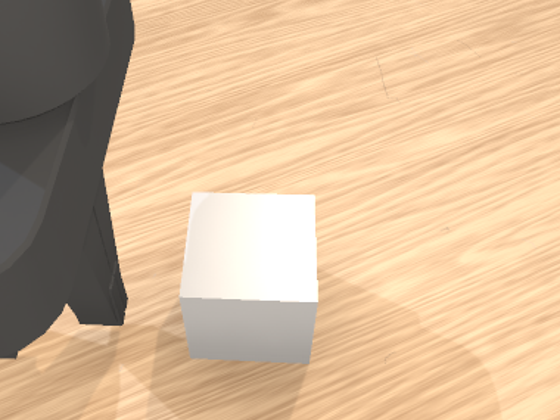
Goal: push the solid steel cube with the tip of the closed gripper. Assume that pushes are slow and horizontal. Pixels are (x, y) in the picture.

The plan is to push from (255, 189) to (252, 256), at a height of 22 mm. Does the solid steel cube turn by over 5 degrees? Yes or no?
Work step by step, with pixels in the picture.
In the picture, it goes mostly down.
The center of mass is at (251, 278).
The push's line passes through the center of mass.
Pushing down, through the center of mass, slides it with almost no turn.
Answer: No
